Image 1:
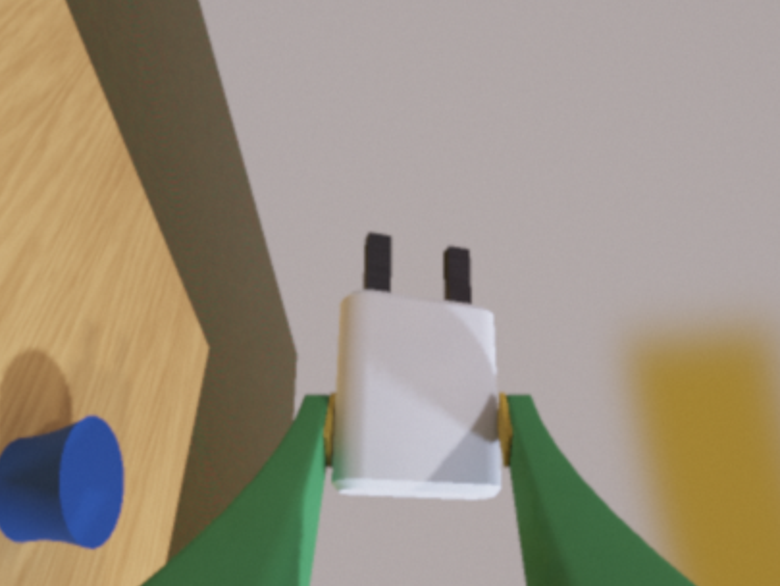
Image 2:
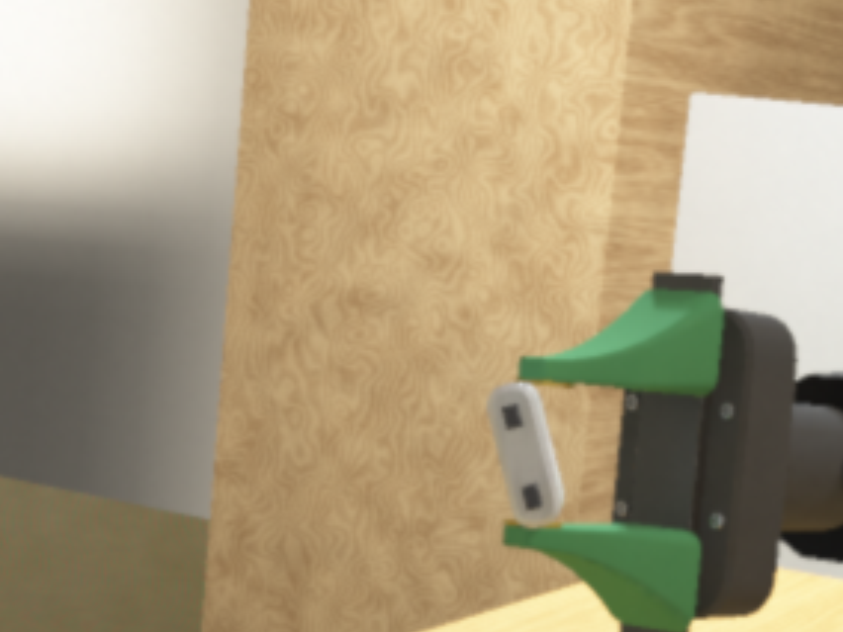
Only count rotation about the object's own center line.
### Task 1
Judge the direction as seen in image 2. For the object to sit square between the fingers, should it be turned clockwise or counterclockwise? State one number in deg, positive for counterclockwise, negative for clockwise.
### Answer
-19
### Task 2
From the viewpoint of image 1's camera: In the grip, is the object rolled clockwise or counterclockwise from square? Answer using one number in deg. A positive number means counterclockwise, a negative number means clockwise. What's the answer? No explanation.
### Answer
-19
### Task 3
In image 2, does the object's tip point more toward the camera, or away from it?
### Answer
Toward
